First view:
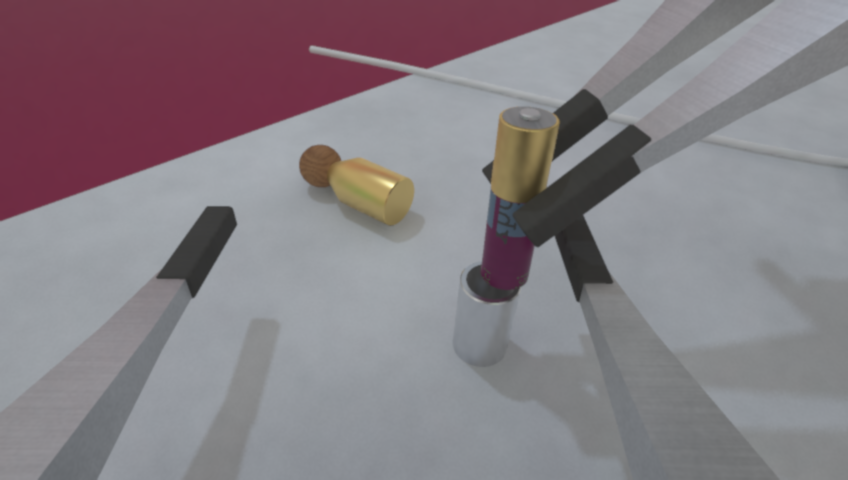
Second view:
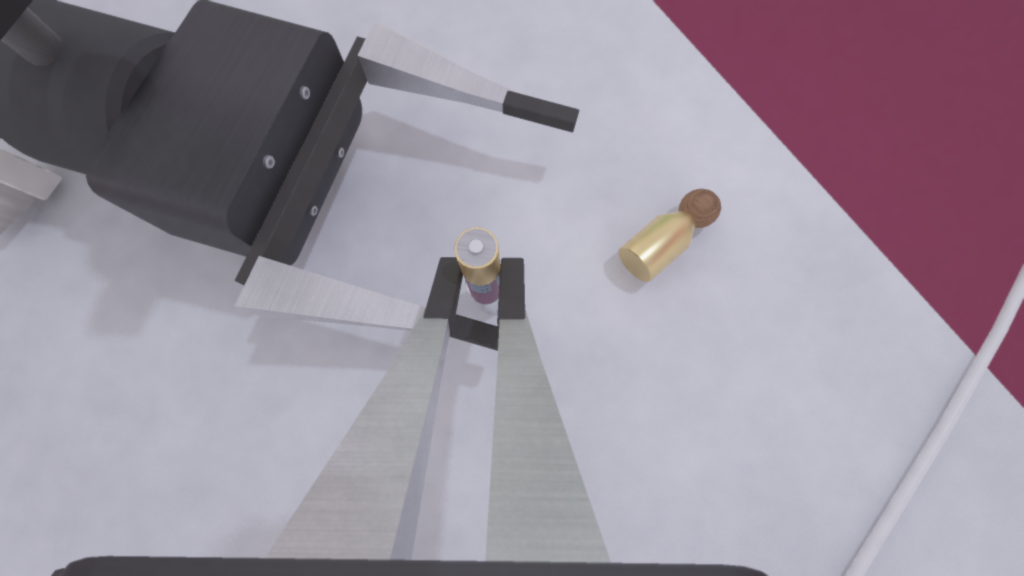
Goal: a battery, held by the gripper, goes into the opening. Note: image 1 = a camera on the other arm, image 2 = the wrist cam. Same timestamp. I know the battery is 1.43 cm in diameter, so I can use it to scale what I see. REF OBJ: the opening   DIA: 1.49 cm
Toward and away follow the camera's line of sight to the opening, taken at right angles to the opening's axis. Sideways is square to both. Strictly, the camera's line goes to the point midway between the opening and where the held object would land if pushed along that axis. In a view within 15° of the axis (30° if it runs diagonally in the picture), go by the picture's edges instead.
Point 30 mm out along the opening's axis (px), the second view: (475,257)
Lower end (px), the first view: (504,274)

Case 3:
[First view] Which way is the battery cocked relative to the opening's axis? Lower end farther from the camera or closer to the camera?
Closer

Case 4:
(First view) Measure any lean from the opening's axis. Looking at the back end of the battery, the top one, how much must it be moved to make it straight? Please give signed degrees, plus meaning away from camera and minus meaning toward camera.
-3°

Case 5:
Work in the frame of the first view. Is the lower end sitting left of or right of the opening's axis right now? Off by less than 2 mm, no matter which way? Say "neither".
Right

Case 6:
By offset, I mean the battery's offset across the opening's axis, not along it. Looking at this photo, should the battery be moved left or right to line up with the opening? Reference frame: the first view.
It should be moved left.
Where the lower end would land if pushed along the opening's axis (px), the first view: (503,277)
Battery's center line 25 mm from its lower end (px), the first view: (515,204)
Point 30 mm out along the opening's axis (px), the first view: (505,199)
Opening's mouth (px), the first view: (490,280)

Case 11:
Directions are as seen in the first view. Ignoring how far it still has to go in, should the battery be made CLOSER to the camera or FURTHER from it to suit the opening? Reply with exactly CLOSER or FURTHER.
CLOSER
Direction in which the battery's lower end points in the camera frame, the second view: [0.00, 0.27, 0.96]
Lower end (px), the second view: (486,288)
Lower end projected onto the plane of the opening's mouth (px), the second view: (486,289)
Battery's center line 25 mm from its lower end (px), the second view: (481,271)
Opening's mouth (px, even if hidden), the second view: (485,280)
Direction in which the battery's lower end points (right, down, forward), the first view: [-0.03, 0.79, 0.62]

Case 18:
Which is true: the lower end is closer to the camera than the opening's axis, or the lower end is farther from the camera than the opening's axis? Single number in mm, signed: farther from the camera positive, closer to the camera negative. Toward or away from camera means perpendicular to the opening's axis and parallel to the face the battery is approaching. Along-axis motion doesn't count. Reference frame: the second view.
-4.1

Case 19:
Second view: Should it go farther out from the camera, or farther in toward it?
Farther out from the camera, 4.1 mm.
